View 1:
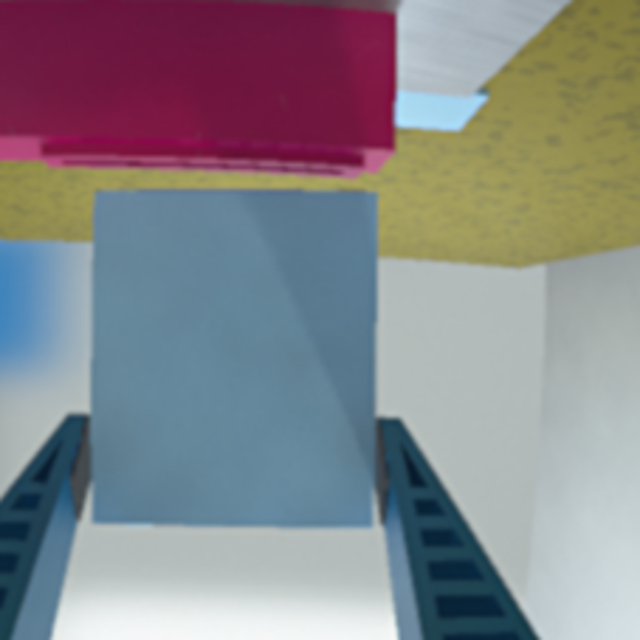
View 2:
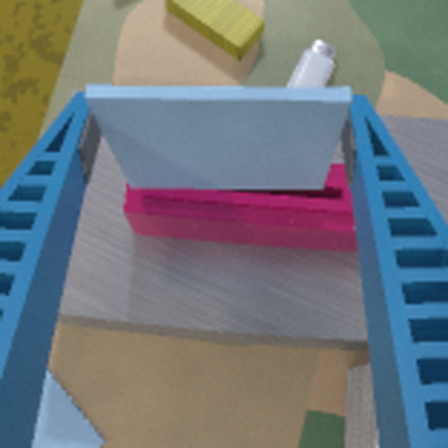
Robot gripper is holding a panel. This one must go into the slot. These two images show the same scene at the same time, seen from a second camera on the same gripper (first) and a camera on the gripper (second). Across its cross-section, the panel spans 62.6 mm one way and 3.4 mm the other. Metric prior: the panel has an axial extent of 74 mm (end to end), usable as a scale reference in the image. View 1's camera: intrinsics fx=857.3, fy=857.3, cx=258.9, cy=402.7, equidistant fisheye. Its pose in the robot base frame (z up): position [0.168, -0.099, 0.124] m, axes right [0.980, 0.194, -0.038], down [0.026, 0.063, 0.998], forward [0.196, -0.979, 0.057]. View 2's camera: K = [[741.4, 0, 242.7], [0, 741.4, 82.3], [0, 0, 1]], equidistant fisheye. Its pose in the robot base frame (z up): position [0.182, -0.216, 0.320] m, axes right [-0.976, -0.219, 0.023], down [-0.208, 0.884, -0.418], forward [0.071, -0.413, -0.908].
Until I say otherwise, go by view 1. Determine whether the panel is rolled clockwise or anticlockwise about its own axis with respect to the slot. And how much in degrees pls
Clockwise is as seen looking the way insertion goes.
4° anticlockwise
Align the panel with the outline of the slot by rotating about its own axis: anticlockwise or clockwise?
clockwise
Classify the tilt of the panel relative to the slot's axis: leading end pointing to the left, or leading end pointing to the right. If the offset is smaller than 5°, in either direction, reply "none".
none
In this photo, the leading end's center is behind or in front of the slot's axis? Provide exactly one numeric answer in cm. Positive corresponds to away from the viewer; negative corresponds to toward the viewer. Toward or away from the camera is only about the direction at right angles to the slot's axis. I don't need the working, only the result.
-0.16
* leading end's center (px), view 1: (235, 190)
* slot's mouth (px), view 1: (202, 165)
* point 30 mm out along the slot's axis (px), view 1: (196, 298)
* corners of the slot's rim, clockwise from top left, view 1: (61, 160), (344, 170), (341, 174), (64, 164)
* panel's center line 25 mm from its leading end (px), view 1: (233, 302)
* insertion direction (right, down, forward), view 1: [0.04, -1.00, -0.06]
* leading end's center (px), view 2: (225, 184)
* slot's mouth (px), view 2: (248, 186)
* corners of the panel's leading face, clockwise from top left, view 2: (131, 177), (321, 180), (321, 190), (130, 187)
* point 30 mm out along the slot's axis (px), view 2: (251, 157)
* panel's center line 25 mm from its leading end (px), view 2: (223, 160)
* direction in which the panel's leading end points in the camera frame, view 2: [0.01, 0.41, 0.91]
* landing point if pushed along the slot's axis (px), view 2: (225, 189)
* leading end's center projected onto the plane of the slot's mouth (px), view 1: (236, 165)
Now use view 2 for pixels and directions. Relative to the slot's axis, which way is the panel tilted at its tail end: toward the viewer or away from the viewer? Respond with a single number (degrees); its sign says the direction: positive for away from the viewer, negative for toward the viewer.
0
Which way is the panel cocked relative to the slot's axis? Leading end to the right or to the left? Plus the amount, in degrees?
2° right
